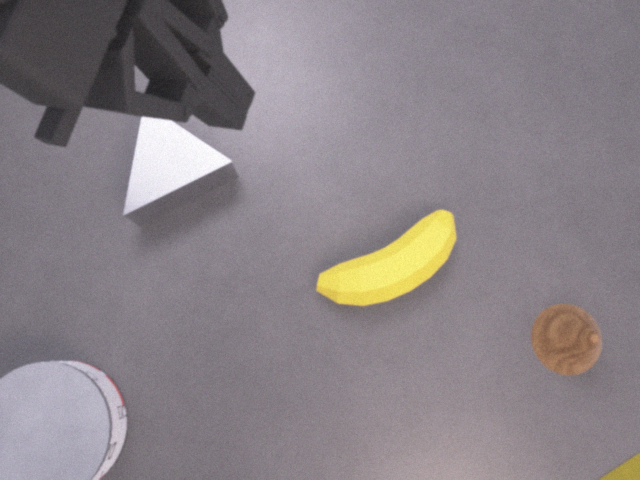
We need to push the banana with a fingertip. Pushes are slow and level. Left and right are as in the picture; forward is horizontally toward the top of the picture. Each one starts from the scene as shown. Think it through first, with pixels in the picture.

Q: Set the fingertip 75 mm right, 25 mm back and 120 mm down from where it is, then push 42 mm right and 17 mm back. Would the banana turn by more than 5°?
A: Center of mass: [394, 264]
Path: [366, 215] to [428, 239]
Looking along the push, its line passes 25 mm left of the center of mass.
Pushing on the left turns it clockwise.
Answer: Yes.

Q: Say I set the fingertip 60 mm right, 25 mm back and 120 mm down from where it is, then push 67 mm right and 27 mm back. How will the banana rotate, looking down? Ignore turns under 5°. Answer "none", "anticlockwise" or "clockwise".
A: Center of mass: [394, 264]
Path: [345, 215] to [443, 254]
Looking along the push, its line passes 19 mm left of the center of mass.
Pushing on the left turns it clockwise.
Answer: clockwise
